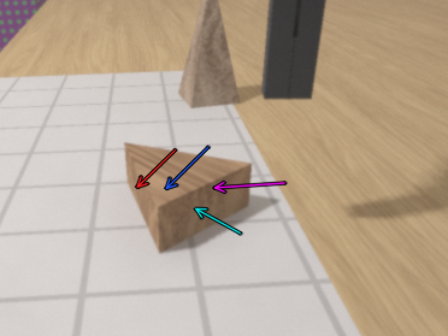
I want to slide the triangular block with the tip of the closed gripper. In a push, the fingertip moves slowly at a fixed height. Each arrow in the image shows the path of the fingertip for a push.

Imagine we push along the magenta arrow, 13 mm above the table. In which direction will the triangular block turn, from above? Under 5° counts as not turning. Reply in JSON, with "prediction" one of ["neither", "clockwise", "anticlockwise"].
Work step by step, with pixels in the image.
The push goes from [284, 183] to [214, 187].
In the image, it goes mostly left.
The center of mass is at [177, 190].
The push's line passes through the center of mass.
Pushing left, through the center of mass, slides it with almost no turn.
Answer: {"prediction": "neither"}
